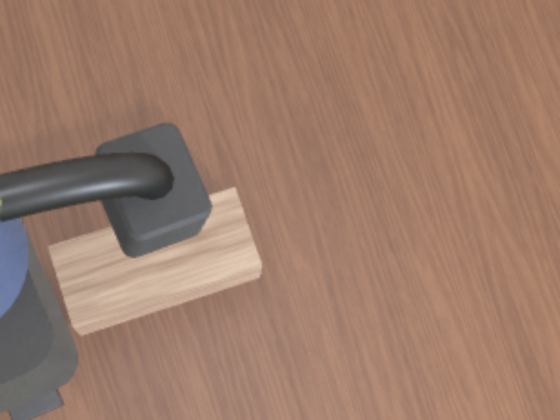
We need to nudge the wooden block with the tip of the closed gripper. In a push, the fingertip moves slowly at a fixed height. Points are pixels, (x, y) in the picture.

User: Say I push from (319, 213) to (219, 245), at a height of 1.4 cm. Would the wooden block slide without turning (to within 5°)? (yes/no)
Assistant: yes

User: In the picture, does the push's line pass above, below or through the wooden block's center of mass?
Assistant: Through it

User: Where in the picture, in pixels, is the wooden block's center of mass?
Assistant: (156, 262)

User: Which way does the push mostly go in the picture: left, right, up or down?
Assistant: left
